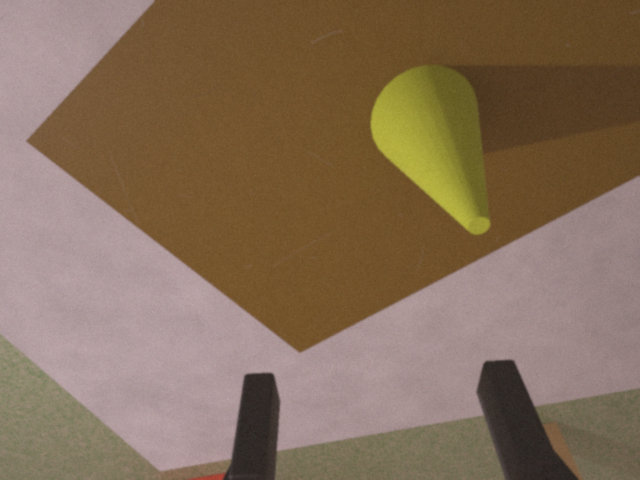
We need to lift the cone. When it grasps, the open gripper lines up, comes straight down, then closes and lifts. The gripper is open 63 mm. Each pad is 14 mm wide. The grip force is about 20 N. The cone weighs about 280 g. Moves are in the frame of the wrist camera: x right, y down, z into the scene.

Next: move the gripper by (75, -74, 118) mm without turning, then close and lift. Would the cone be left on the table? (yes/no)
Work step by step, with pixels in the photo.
Open fingertips: (424, 193) and (532, 186)
Their height above the table: 114 mm
Way in: clear.
The fingers overlap it by 33 mm from their tips.
Width at the pads: 28 mm
Once gripped, the pads press on it about 15° from head-on.
Weight: about 280 g
Center of mass: (435, 142), 2 mm horizontally from the middle of where it's gripped
The pads can hold that.
Answer: no

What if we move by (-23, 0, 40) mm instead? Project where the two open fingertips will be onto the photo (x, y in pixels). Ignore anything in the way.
(229, 354) and (384, 345)

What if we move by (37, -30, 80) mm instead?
(366, 274) and (494, 266)

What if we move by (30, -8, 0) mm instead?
(371, 362) and (574, 351)

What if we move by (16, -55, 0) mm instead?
(329, 212) and (531, 199)
